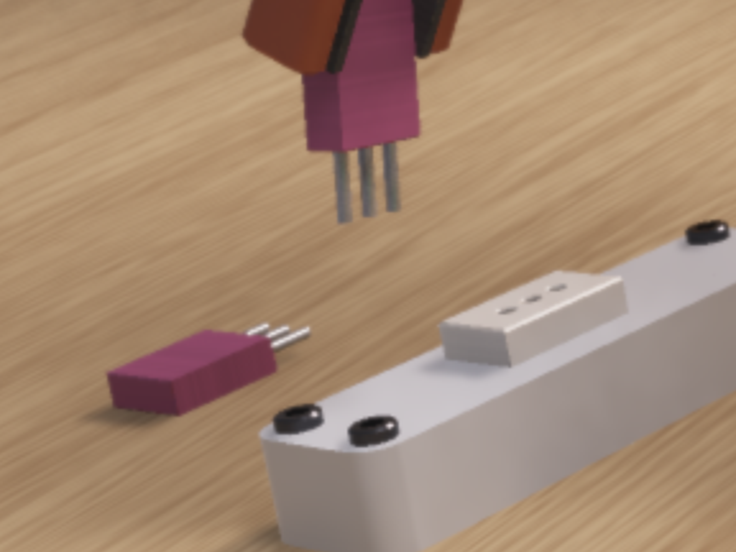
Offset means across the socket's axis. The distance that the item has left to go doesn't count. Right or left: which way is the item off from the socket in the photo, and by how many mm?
Left, 19.5 mm
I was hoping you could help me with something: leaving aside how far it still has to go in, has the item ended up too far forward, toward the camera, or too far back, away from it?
forward
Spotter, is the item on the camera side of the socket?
Yes
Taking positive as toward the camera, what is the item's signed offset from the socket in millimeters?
+32.4 mm
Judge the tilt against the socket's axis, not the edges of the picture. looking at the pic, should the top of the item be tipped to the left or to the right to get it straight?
left
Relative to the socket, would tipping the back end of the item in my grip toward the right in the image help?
No
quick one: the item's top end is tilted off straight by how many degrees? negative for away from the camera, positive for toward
-6°
